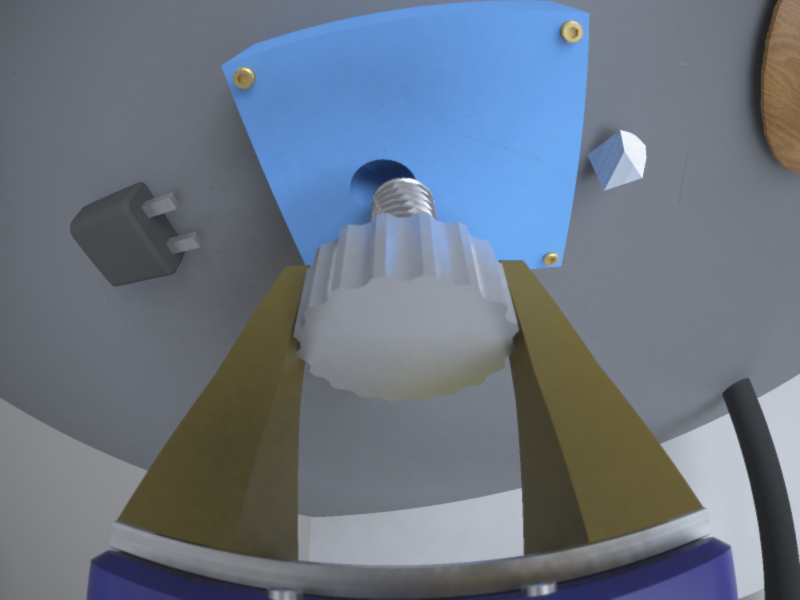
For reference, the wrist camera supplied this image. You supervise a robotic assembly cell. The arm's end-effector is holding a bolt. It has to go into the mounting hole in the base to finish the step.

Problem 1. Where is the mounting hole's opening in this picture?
[383, 188]

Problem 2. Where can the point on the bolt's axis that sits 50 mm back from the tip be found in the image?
[406, 335]

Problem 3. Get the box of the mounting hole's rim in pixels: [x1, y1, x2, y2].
[350, 159, 417, 214]

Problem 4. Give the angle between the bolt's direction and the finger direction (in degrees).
0.0 degrees

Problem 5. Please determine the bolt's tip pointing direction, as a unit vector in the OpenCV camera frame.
[-0.01, -0.76, 0.65]

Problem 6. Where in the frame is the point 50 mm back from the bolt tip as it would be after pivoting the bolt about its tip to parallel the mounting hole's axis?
[406, 335]

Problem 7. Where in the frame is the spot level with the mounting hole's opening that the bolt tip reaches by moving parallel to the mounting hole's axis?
[402, 200]

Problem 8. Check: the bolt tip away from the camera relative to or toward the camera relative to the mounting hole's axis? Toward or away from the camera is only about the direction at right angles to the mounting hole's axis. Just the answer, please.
Away

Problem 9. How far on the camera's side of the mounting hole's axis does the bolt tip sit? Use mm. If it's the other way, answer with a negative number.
-4.6
